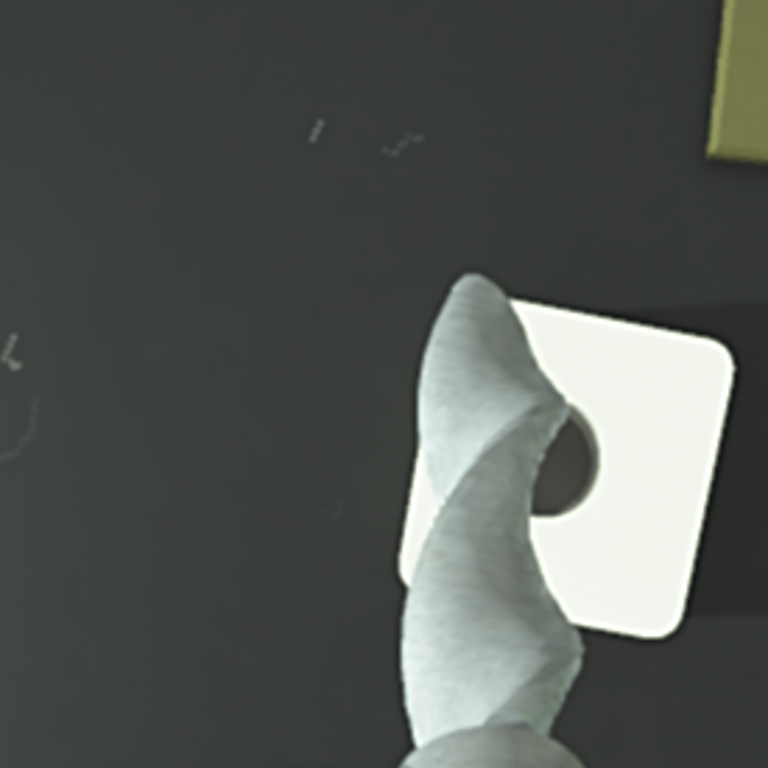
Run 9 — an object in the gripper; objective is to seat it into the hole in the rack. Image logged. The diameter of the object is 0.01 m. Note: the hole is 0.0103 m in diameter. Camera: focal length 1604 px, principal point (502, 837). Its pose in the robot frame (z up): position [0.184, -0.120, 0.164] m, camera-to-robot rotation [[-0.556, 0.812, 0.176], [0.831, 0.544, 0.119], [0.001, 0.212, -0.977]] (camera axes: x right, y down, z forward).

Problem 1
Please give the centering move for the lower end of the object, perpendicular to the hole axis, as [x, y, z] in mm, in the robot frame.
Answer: [4.0, 7.8, 0.0]
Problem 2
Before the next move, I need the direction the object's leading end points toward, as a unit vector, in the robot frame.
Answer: [-0.46, -0.31, -0.84]
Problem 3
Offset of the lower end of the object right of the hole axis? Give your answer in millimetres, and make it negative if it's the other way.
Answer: -4.3
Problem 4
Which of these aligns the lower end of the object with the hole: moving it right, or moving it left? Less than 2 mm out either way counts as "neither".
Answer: Right
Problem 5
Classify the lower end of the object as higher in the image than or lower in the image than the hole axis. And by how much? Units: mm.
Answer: 7.7 mm higher
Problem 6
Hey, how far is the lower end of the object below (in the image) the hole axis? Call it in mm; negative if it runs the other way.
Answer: -7.7
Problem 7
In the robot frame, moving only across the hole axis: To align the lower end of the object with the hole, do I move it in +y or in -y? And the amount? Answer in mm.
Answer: 7.8 mm +y
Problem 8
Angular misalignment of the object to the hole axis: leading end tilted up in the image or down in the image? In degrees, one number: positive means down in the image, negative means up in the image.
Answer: -33
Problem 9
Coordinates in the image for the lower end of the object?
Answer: (494, 337)
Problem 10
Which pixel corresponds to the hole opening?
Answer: (545, 457)
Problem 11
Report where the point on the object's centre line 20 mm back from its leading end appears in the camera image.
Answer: (493, 500)
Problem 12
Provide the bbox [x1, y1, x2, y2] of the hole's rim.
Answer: [485, 396, 604, 518]
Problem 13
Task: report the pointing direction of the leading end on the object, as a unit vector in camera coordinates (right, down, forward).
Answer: [0.00, -0.71, 0.70]
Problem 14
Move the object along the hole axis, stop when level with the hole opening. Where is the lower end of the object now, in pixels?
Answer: (495, 365)
